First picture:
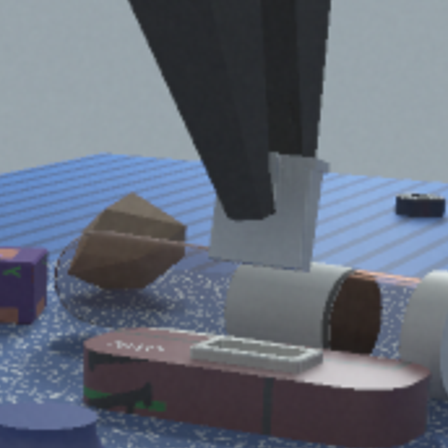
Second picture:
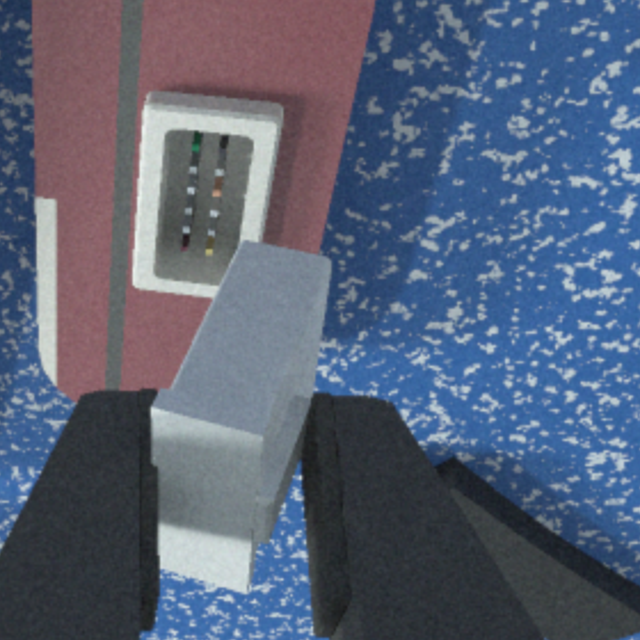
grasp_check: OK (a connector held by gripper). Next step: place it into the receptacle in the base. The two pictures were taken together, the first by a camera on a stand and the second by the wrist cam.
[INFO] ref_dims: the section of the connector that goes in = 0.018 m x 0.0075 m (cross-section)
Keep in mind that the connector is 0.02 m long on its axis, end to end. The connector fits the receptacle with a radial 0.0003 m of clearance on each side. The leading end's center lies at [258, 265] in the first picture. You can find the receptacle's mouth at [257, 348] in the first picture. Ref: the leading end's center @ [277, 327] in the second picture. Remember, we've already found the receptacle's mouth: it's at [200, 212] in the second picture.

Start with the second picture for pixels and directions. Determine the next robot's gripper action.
Tilt the connector's tail end 12 deg to the right, pivoting on its leading end. Twist it 4 deg clockwise, as seen from its tail end. Move the connector 8.2 mm to the left and 3.1 mm away from the viewer. Then guide it straight in.

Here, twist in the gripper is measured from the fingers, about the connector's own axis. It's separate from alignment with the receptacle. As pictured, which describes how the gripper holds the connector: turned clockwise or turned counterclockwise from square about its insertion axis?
It's held turned counterclockwise from square.

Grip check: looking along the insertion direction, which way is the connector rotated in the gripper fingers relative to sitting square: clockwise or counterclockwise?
Counterclockwise

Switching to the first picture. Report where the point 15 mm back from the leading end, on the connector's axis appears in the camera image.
[269, 184]

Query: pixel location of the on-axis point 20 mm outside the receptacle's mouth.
[261, 243]

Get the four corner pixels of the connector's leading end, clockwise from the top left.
[206, 258], [298, 270], [310, 272], [220, 261]

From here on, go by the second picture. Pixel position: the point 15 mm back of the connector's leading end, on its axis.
[223, 456]

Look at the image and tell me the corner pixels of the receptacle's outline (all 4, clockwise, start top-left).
[165, 127], [256, 136], [232, 287], [152, 278]

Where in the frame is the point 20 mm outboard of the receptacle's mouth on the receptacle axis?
[174, 363]

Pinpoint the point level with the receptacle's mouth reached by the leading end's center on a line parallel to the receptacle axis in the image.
[291, 195]

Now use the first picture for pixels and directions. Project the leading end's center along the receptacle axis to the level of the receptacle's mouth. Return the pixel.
[254, 357]
